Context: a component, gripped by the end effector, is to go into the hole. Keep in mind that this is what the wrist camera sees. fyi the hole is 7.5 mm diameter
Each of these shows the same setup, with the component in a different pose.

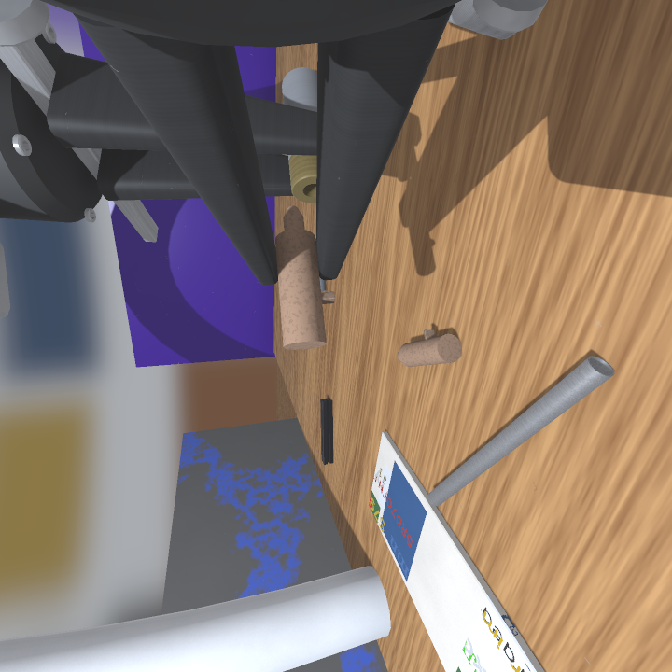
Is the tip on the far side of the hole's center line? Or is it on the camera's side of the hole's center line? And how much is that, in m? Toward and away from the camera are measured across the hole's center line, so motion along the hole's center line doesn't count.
0.0075 m to the camera's side
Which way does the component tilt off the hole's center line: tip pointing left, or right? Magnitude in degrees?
0°
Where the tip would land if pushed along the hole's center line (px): (289, 178)
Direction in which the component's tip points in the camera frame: [-0.11, -0.97, 0.22]
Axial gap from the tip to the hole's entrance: 0.0113 m

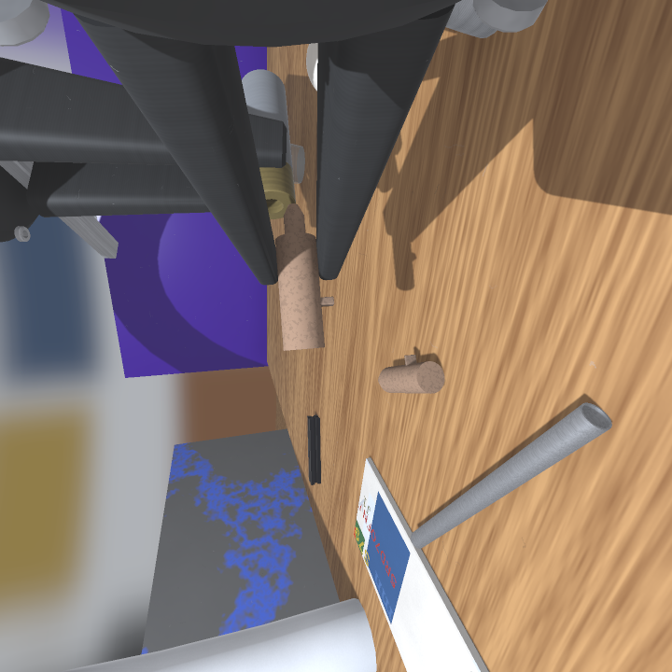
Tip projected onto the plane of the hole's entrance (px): (292, 204)
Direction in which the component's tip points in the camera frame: [-0.08, -1.00, 0.06]
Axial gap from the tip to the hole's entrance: 0.0004 m

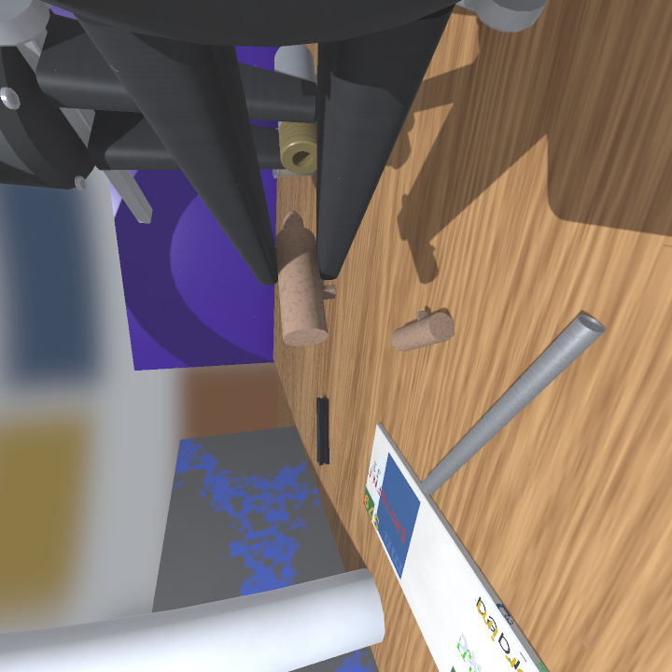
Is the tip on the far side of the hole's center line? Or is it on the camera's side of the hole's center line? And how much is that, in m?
0.0007 m to the camera's side
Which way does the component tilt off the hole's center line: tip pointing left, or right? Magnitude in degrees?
2° left
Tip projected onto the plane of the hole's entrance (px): (288, 158)
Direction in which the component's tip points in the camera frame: [-0.13, -0.91, 0.40]
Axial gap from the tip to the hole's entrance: 0.0224 m

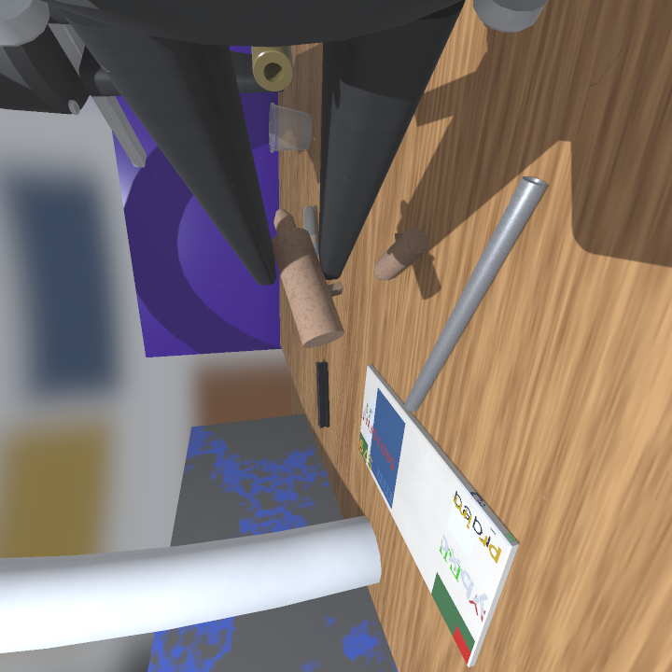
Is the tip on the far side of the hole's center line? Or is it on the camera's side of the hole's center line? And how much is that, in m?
0.0011 m to the camera's side
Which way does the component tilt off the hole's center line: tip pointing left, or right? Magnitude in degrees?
12° left
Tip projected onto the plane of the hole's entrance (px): (269, 70)
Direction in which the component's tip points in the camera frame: [-0.32, -0.91, 0.26]
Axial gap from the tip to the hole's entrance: 0.0630 m

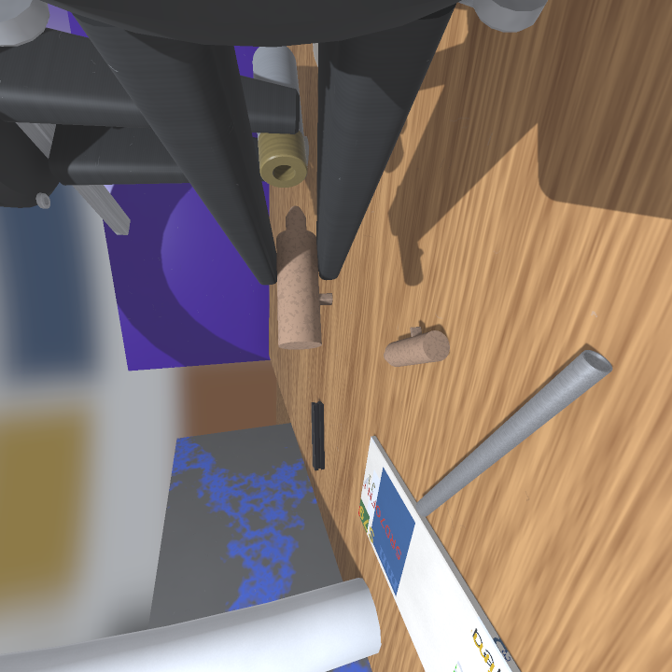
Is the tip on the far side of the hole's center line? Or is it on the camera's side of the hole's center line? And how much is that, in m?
0.0021 m to the far side
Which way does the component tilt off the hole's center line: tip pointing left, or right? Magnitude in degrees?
3° right
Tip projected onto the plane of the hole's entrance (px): (292, 177)
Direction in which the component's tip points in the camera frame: [-0.05, -0.97, 0.23]
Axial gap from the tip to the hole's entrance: 0.0120 m

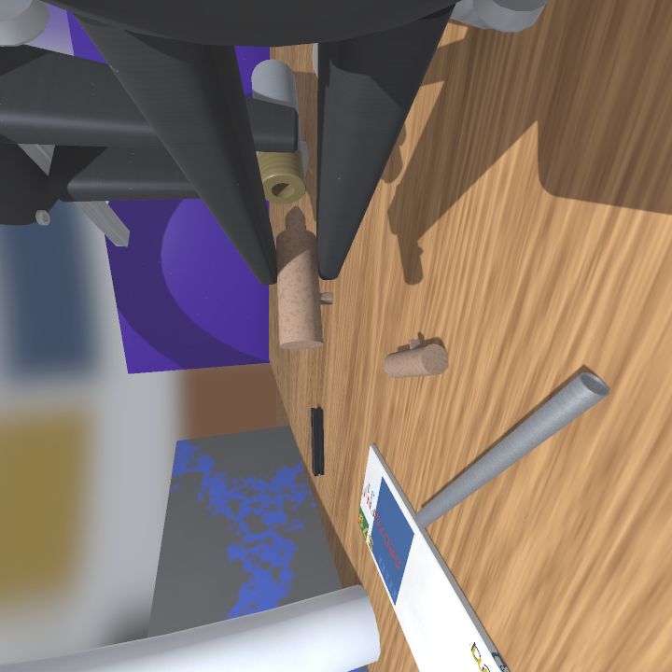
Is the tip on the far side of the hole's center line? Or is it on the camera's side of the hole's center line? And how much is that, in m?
0.0006 m to the far side
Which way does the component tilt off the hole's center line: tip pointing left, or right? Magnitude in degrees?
2° right
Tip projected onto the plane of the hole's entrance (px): (293, 191)
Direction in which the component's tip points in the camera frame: [-0.07, -0.97, 0.24]
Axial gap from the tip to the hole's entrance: 0.0067 m

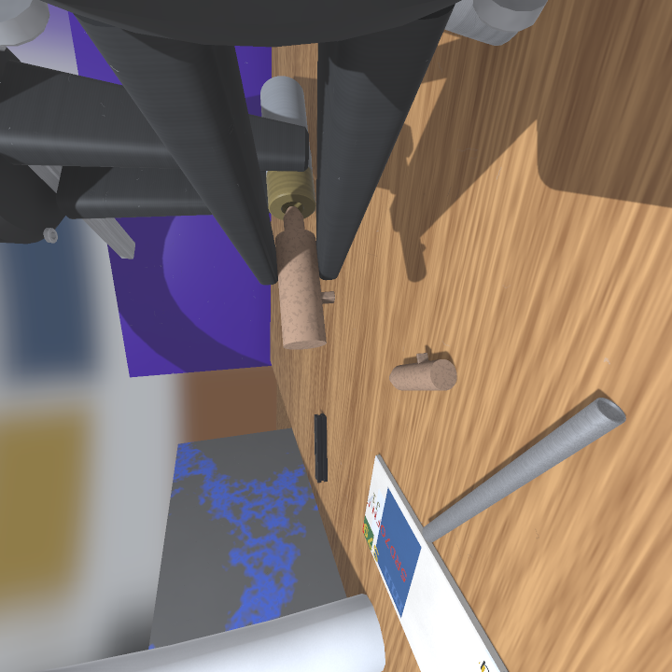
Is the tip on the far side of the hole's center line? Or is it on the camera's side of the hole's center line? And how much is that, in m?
0.0000 m
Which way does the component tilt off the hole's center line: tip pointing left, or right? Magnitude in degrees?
0°
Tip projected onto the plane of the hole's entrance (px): (292, 208)
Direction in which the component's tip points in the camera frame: [-0.11, -0.97, 0.24]
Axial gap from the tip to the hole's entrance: 0.0001 m

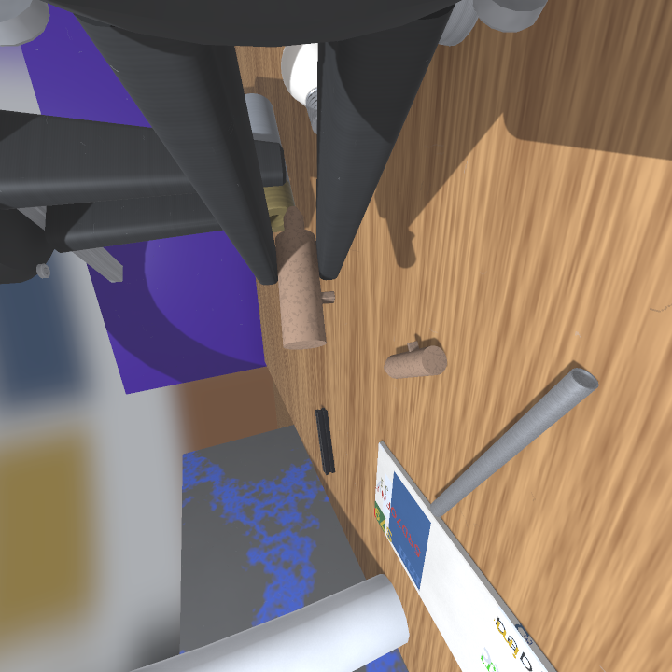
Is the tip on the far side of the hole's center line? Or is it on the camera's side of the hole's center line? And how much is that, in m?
0.0057 m to the camera's side
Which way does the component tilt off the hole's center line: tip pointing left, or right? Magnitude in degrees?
7° right
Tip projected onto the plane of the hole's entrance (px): (292, 208)
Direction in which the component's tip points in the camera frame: [-0.11, -0.97, 0.24]
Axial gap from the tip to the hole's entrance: 0.0003 m
